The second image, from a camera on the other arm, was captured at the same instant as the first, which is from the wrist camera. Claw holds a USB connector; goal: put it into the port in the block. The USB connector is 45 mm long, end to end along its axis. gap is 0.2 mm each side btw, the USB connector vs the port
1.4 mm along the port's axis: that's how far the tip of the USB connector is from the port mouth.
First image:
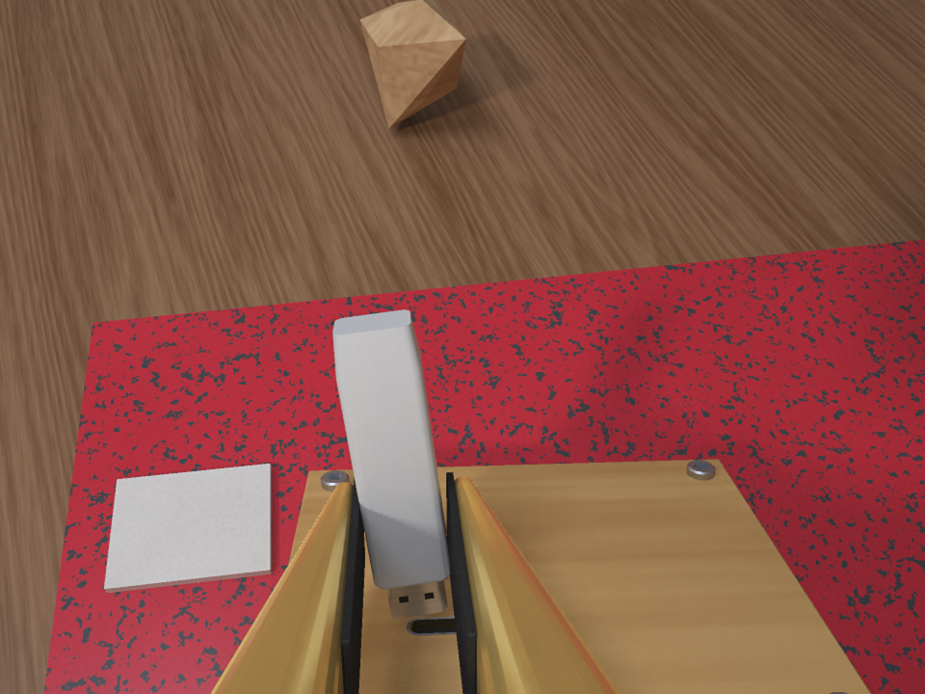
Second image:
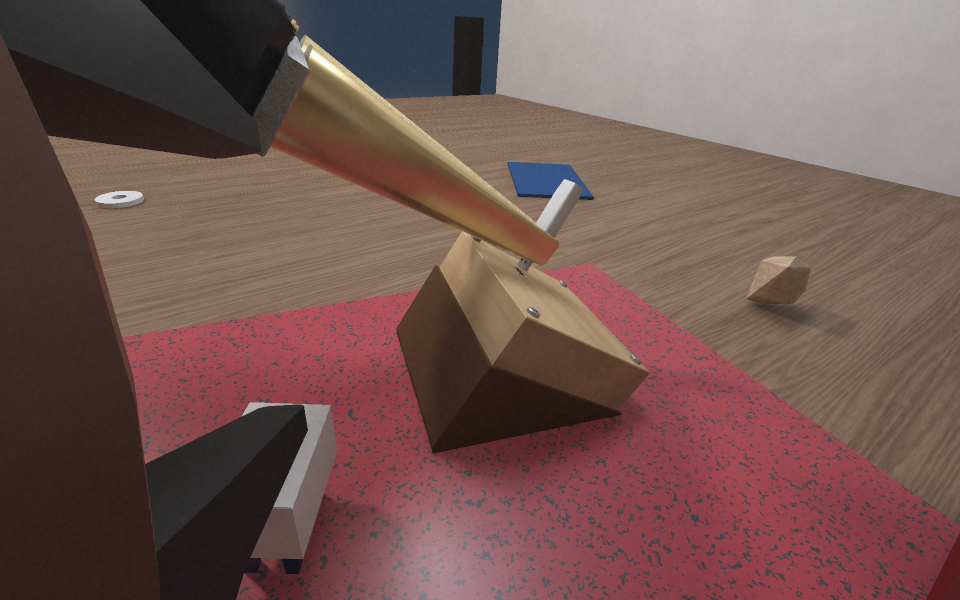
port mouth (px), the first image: (439, 626)
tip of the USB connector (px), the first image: (419, 611)
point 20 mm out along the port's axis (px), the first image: (437, 506)
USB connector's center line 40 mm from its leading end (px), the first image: (377, 355)
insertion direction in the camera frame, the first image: [0.00, 0.92, 0.38]
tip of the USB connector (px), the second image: (521, 268)
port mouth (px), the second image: (519, 271)
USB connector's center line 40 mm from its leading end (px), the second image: (568, 193)
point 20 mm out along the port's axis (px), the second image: (544, 235)
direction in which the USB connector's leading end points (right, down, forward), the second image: [-0.51, 0.84, 0.18]
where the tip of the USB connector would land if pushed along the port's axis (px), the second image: (520, 270)
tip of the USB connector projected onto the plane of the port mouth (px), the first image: (419, 619)
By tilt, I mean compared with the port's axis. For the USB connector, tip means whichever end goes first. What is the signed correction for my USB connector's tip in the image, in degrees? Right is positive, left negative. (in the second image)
-3°
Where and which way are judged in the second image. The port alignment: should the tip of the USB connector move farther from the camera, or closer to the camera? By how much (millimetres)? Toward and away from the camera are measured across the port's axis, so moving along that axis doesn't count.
closer, 3.3 mm
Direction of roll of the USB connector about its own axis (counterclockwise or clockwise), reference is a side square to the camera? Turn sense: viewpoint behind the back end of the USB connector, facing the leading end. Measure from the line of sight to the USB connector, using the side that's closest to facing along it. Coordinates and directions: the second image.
counterclockwise
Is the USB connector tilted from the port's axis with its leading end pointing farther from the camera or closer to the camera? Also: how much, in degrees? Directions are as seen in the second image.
closer, 6°
